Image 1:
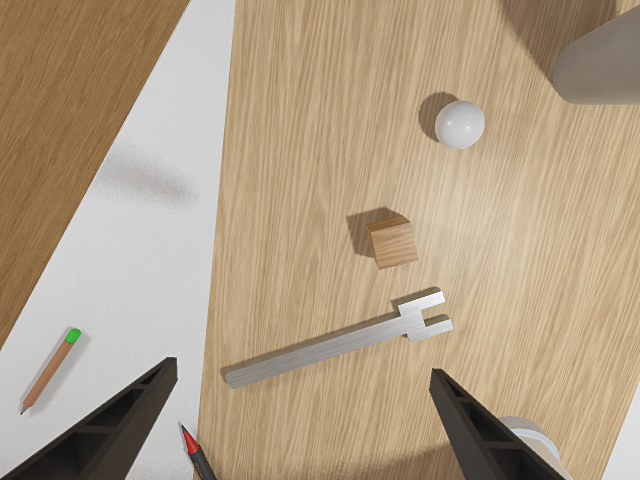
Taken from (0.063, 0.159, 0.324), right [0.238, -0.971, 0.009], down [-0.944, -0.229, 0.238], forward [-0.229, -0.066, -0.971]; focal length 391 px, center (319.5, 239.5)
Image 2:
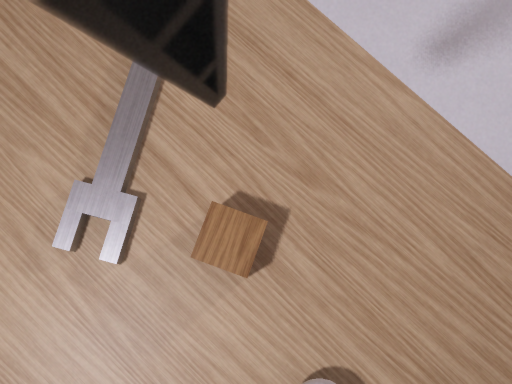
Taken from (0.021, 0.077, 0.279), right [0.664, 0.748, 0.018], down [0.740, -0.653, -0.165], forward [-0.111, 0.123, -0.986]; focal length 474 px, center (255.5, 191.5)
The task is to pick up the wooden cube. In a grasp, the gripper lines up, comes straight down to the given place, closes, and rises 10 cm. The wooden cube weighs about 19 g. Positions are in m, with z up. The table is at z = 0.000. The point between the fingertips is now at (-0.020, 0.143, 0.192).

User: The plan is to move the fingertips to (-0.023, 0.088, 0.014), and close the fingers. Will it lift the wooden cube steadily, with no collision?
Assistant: No

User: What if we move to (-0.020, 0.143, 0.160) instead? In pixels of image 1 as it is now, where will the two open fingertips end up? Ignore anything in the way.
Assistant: (201, 329) and (410, 339)

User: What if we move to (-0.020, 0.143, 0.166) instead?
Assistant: (197, 336) and (413, 345)

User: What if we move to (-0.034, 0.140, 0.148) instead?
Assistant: (209, 344) and (402, 352)

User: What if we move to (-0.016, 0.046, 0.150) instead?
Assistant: (403, 354) and (594, 362)

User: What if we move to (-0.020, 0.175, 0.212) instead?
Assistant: (56, 383) and (355, 395)

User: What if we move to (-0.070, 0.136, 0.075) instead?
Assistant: (234, 338) and (371, 344)

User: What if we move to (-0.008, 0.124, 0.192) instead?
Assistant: (233, 350) and (487, 361)

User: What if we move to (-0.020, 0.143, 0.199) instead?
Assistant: (171, 378) and (435, 389)
